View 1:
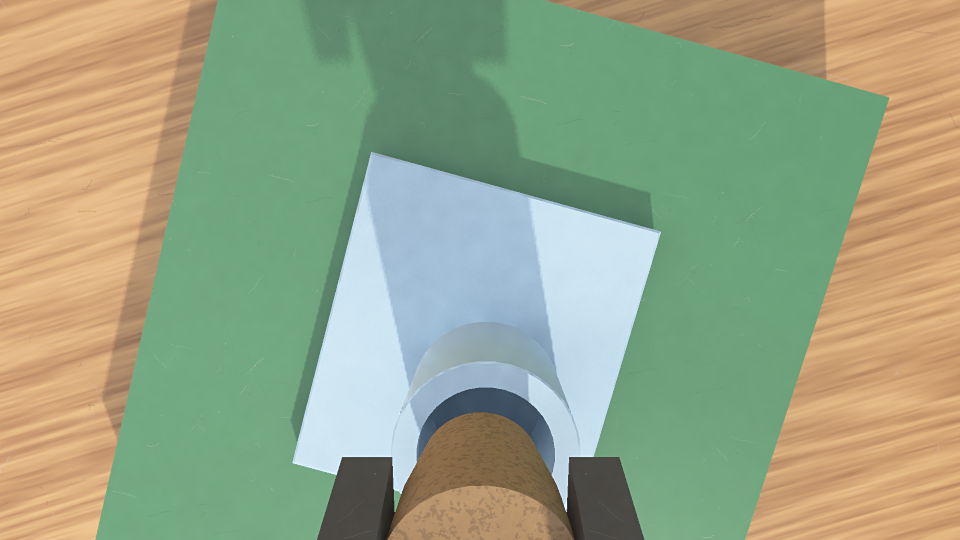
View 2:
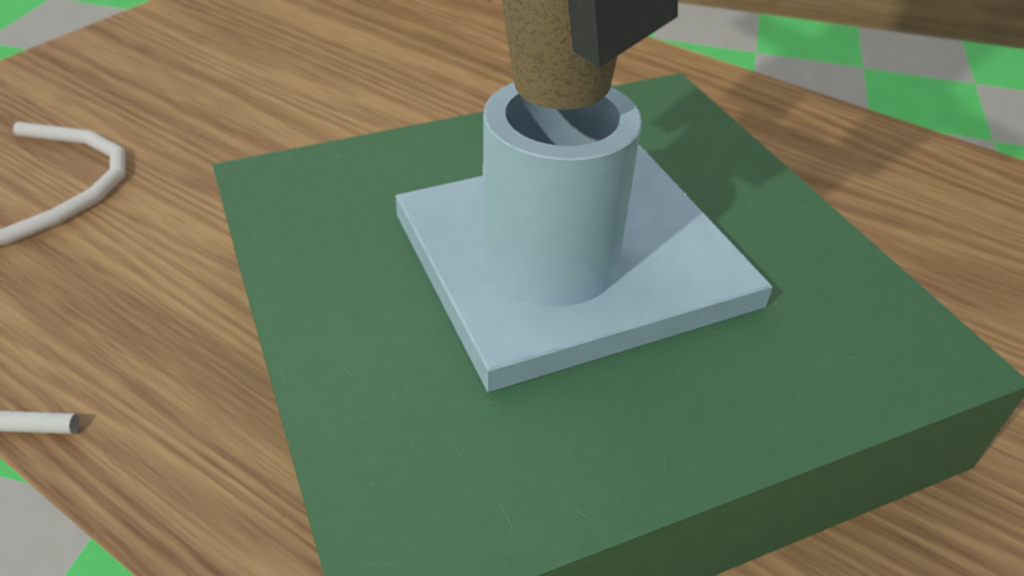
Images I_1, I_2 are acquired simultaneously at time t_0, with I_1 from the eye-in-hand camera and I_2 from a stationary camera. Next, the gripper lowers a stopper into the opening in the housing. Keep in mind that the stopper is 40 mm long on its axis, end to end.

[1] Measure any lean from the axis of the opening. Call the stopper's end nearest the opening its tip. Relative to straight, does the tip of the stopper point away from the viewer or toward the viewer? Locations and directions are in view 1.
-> toward

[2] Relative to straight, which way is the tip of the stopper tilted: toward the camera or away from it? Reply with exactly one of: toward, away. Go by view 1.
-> toward

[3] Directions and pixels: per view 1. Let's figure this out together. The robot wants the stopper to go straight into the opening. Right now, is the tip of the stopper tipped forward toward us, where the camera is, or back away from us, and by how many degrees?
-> Forward toward us, 3 degrees.

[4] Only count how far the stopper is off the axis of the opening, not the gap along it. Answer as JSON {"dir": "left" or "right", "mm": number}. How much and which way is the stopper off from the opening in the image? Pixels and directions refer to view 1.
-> {"dir": "left", "mm": 1.0}
